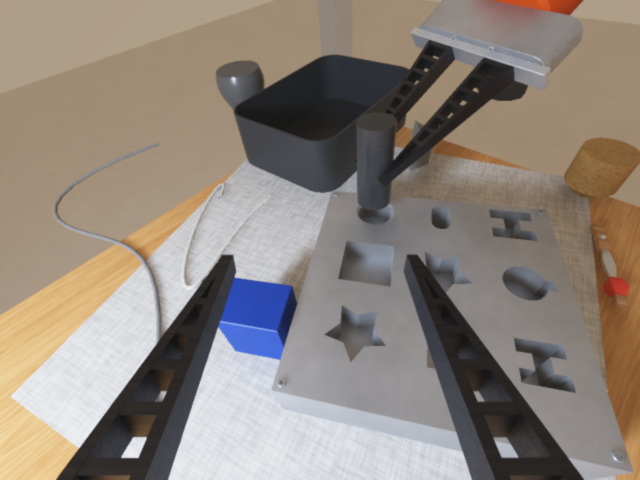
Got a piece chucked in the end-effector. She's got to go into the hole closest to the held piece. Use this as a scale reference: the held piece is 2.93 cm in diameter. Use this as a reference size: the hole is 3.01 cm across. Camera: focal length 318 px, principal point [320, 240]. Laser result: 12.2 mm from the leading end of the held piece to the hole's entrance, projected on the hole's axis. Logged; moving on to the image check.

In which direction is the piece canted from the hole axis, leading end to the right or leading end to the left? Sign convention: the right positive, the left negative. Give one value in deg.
1
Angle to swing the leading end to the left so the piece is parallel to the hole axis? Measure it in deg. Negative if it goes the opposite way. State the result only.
1
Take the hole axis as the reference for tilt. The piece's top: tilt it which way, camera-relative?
Toward the camera.
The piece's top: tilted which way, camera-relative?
Away from the camera.
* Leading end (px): [373, 199]
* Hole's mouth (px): [375, 211]
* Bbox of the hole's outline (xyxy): [358, 200, 392, 222]
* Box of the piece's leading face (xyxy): [357, 189, 390, 210]
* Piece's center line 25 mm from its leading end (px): [374, 175]
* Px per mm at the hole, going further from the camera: 0.8
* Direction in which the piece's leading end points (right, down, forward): [0.09, 0.70, 0.71]
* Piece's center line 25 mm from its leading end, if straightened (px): [375, 176]
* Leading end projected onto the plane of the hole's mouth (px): [373, 209]
